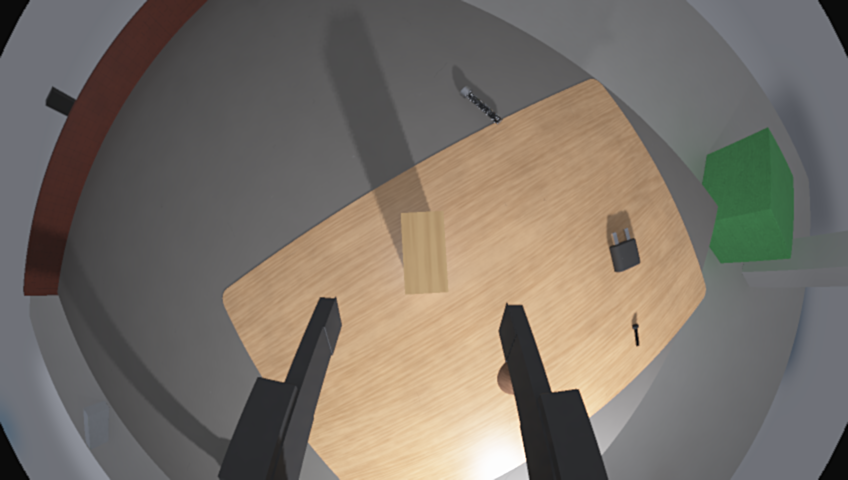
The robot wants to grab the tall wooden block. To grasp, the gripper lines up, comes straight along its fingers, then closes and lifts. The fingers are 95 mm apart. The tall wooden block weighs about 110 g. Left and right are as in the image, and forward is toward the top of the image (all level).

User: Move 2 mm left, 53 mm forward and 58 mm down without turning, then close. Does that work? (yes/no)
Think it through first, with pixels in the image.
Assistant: Open fingertips: (358, 232) and (479, 237)
Their height above the table: 87 mm
Way in: clear.
The fingers overlap it by 26 mm from their tips.
Width at the pads: 33 mm
Once gripped, the pads press on it head-on.
Weight: about 110 g
Center of mass: (424, 255)
The pads can hold that.
Answer: yes
